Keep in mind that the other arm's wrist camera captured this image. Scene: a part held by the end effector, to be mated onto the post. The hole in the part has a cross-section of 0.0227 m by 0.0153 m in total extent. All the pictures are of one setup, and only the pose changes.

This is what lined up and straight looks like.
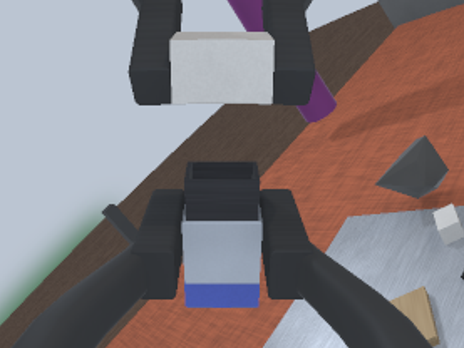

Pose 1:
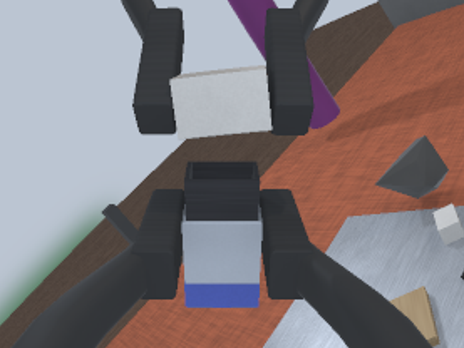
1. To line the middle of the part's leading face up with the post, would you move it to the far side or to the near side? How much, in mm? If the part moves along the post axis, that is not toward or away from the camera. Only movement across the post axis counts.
Near side, 3.7 mm
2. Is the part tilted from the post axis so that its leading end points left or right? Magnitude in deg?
Right, 7°
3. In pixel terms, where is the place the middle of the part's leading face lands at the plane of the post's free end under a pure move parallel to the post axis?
[226, 165]
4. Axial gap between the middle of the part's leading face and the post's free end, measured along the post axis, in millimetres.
11.6 mm

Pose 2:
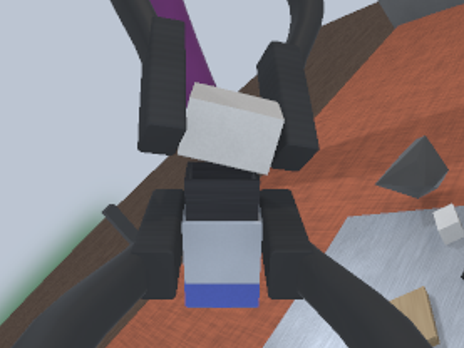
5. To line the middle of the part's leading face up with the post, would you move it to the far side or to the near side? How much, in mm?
Near side, 2.6 mm
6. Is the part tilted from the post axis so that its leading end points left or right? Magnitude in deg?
Left, 14°
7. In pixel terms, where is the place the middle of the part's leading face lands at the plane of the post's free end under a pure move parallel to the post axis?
[223, 167]
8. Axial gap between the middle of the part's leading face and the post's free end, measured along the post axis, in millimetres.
4.4 mm

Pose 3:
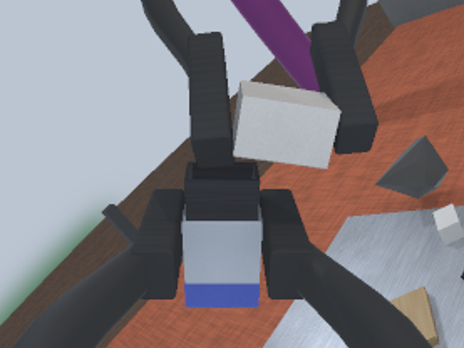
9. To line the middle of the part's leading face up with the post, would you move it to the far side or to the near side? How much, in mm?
Far side, 0.8 mm
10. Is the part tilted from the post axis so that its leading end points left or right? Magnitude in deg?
Left, 8°
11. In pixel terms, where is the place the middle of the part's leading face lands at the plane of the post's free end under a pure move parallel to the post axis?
[276, 173]
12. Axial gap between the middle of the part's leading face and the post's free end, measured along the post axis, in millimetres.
7.0 mm

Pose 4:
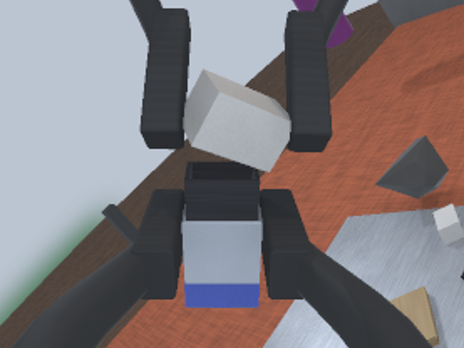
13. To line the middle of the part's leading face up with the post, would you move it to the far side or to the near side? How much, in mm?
Near side, 3.1 mm
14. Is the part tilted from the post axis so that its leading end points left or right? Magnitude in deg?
Left, 27°
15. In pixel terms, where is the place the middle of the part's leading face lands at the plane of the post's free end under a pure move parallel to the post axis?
[222, 166]
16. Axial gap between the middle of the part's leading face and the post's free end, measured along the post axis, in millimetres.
6.8 mm

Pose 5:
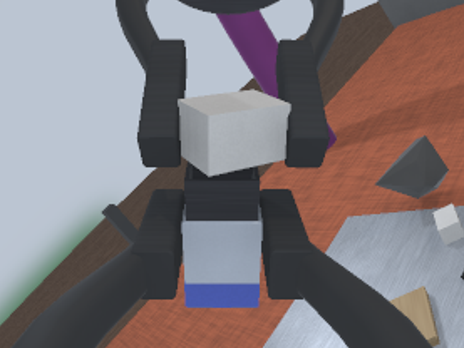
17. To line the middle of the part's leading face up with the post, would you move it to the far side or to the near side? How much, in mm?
Near side, 0.3 mm
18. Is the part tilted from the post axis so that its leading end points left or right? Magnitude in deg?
Left, 1°
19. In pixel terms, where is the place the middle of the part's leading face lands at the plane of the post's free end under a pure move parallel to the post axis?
[232, 170]
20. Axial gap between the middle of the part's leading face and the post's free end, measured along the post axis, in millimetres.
4.1 mm
